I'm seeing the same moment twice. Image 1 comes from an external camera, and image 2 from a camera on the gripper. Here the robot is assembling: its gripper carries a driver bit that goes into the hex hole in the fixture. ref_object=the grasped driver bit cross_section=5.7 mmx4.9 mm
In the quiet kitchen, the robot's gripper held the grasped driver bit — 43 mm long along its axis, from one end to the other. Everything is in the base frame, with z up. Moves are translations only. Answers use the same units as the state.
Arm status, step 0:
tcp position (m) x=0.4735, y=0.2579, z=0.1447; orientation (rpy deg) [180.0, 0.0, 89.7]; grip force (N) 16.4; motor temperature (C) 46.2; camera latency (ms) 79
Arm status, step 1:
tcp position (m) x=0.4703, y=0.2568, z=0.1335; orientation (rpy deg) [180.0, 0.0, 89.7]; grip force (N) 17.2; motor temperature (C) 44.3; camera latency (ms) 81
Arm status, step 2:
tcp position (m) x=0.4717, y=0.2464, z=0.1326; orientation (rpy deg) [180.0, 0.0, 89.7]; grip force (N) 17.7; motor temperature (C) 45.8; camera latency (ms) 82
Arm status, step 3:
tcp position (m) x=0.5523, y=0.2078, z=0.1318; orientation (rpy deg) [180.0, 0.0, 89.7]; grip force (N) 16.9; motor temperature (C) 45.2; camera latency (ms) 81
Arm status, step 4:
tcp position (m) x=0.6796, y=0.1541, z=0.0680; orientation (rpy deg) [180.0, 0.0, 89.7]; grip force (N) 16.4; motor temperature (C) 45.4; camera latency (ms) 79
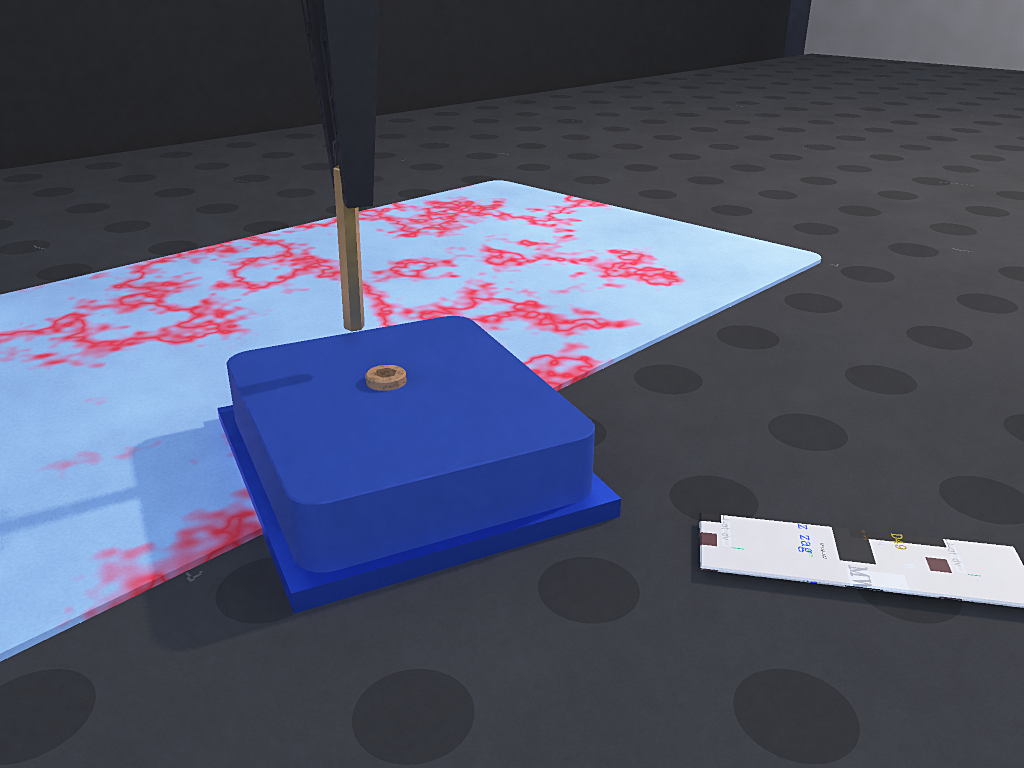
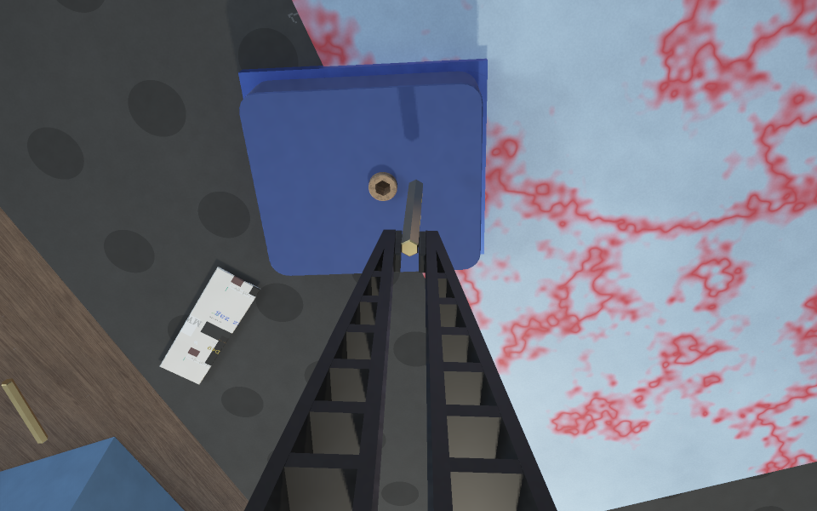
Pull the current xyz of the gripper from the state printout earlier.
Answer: x=0.6796, y=0.1541, z=0.0680
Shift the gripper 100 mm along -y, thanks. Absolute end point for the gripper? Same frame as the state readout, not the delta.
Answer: x=0.6796, y=0.0541, z=0.0680
